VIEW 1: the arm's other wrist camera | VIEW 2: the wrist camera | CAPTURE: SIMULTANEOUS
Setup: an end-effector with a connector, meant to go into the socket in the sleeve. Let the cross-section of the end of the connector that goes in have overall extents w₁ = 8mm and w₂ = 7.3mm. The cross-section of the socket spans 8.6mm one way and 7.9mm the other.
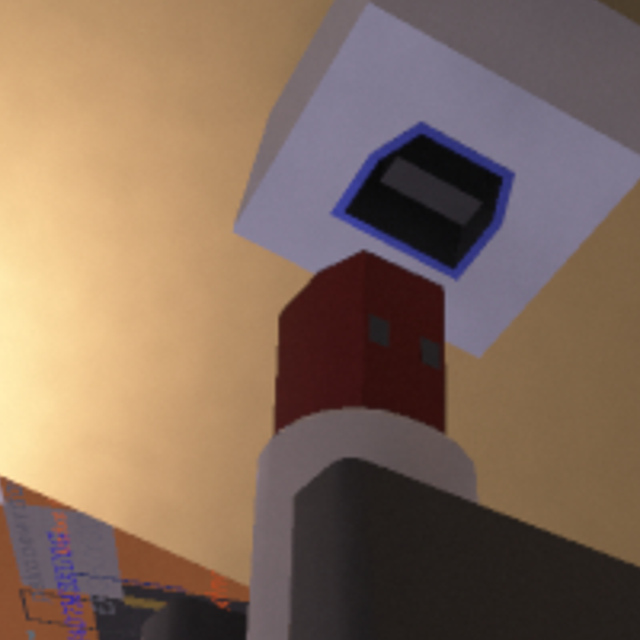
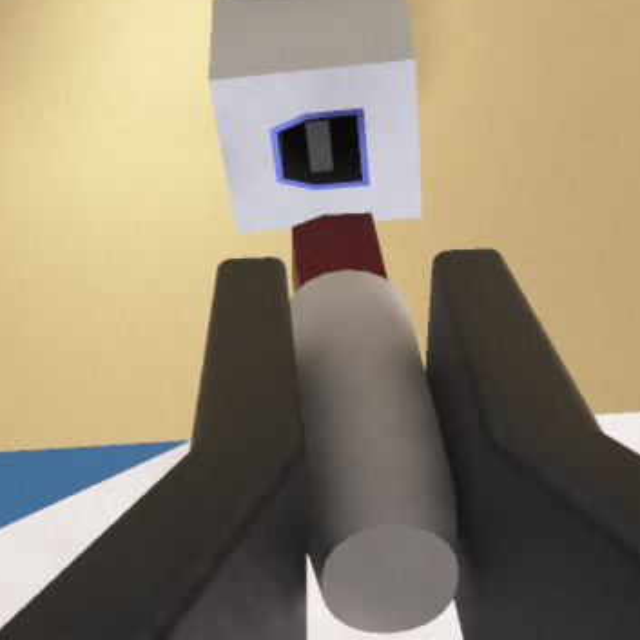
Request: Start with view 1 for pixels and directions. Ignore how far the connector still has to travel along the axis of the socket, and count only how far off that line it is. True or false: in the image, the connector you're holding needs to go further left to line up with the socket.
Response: False
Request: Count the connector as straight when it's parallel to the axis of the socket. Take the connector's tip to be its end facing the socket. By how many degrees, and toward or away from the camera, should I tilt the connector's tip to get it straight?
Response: 8 degrees, away from the camera.
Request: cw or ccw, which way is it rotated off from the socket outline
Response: cw
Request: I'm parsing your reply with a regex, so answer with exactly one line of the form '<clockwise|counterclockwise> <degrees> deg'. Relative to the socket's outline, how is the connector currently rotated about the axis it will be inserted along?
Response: clockwise 6 deg
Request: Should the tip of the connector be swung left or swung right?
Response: It should be swung right.
